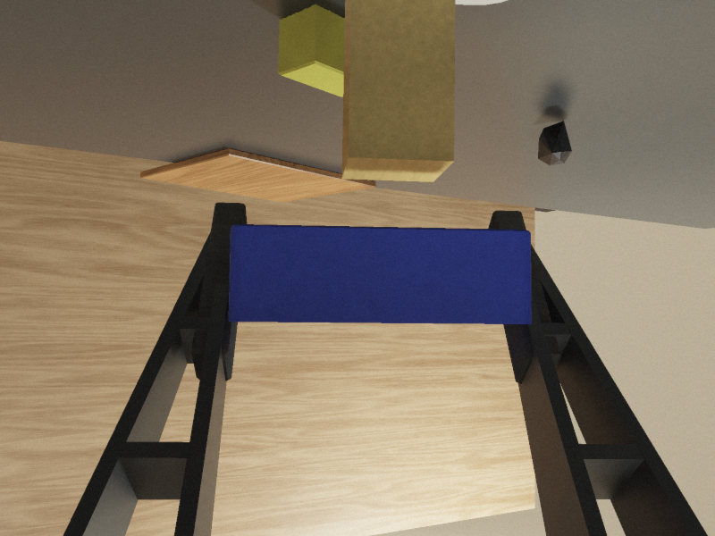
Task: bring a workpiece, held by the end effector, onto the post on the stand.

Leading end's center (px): [370, 243]
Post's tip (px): [394, 170]
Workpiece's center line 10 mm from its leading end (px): [370, 303]
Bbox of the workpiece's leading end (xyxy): [228, 223, 534, 256]
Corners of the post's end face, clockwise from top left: [348, 157], [454, 161], [433, 182], [341, 178]
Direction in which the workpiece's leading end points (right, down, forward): [0.01, -1.00, 0.07]
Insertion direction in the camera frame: [0.02, -1.00, 0.07]
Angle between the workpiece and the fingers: 38°
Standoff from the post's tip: 13 mm
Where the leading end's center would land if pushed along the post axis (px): [371, 163]
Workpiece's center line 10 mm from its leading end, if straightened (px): [369, 303]

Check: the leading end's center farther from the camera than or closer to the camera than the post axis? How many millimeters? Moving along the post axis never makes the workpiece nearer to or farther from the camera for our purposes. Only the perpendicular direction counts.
5 mm closer

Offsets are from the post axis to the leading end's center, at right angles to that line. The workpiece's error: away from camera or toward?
Toward the camera.

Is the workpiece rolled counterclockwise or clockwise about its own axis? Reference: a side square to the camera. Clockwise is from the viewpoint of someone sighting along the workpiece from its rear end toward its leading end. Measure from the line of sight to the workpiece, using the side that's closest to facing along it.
Clockwise
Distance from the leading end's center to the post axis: 7 mm
